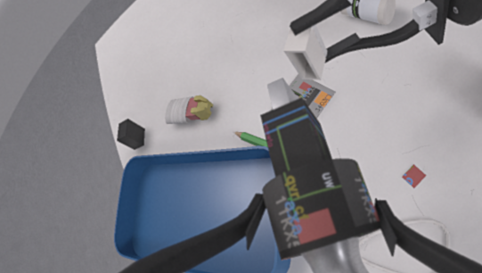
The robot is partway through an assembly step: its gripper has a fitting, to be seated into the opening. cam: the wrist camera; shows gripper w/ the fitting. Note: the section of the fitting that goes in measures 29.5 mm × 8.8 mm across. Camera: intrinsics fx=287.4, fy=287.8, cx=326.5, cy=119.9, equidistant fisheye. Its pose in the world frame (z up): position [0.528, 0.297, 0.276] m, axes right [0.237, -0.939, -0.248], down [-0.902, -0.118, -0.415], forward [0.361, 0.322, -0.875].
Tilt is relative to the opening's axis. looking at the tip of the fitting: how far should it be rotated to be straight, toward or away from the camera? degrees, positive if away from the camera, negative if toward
-14°
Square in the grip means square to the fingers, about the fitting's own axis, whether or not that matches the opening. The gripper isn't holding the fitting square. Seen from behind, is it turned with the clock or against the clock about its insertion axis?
It's turned against the clock.
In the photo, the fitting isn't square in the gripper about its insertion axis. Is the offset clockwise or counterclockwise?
Counterclockwise
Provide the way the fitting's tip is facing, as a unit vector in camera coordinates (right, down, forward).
[-0.30, -0.85, 0.43]
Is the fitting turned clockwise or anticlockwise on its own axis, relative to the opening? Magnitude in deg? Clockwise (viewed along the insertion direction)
0°
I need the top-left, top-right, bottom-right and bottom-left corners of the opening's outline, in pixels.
(287,52), (302,52), (317,78), (303,77)
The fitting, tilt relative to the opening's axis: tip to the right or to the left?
Left
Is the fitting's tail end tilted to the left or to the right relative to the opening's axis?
Right
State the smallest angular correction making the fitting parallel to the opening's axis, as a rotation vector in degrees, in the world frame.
[2, 0, -29]
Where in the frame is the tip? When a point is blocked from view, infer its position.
(285,93)
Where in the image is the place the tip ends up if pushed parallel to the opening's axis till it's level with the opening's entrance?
(296,51)
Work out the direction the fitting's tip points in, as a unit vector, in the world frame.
[0.85, 0.52, 0.05]
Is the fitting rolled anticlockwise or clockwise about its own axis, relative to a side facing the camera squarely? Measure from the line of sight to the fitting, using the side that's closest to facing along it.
Anticlockwise
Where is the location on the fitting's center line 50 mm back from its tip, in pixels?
(312,183)
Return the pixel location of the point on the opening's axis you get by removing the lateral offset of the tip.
(293,105)
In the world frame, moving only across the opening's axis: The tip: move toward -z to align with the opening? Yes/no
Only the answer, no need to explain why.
Yes
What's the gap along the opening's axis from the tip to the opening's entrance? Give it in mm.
26.5 mm
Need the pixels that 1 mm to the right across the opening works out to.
1.6
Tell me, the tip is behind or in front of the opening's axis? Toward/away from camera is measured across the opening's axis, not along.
In front
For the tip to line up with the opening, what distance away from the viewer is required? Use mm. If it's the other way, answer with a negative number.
14.9
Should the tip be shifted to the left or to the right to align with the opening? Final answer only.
Right
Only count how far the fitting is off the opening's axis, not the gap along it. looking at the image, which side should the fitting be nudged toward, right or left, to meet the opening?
right
